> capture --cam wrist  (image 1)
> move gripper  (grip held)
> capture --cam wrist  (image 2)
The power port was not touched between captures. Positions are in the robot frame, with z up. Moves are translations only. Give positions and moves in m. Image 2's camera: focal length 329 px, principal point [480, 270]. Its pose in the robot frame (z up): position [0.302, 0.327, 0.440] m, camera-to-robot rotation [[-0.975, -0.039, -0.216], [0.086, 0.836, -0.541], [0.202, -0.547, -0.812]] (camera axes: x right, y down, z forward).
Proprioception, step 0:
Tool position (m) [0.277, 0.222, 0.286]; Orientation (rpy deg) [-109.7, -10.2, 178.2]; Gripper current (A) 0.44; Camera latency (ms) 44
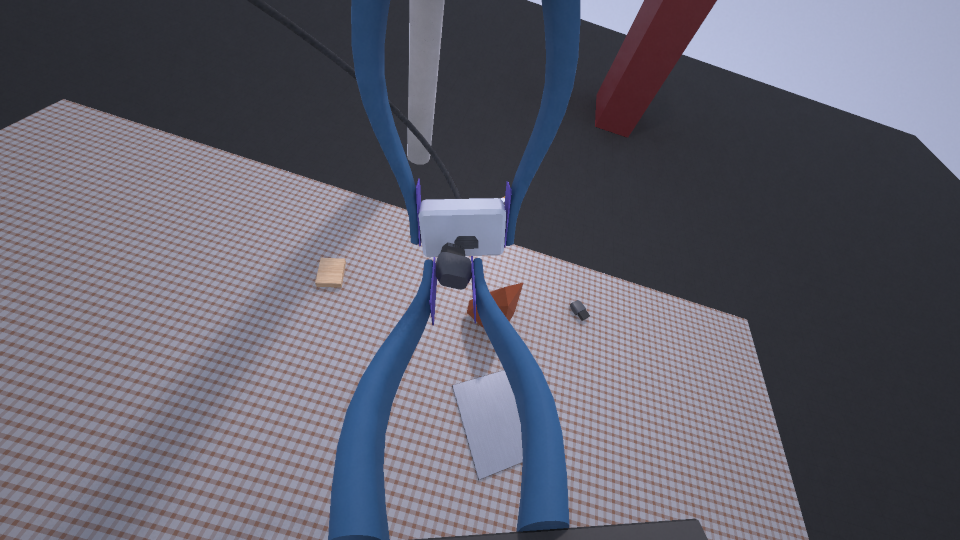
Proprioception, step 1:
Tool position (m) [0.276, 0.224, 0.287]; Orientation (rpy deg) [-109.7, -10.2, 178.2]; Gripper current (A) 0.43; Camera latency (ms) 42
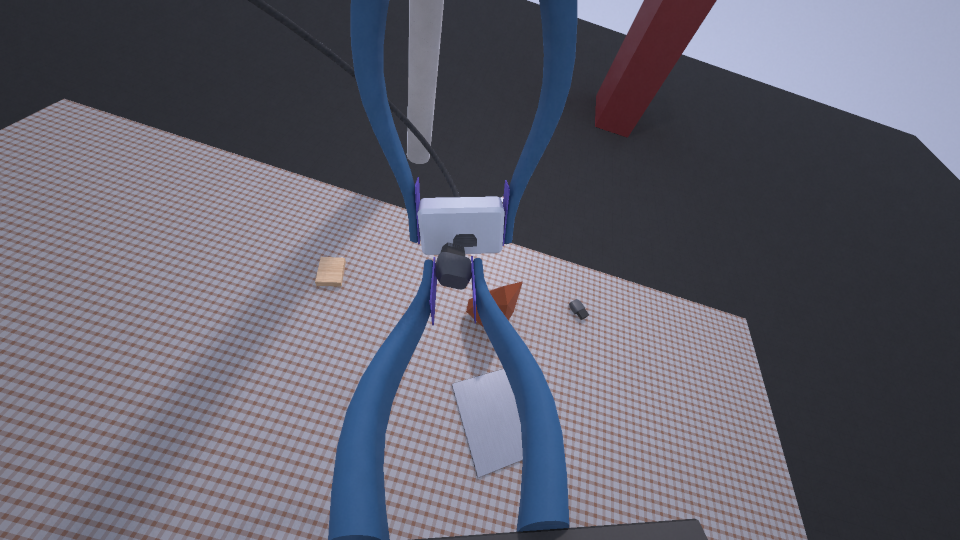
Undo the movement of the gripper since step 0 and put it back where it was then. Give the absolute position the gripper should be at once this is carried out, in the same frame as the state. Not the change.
[0.277, 0.222, 0.286]
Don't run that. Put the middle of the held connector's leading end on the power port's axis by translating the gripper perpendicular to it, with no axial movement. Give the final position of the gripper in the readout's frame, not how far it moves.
[0.270, 0.223, 0.293]
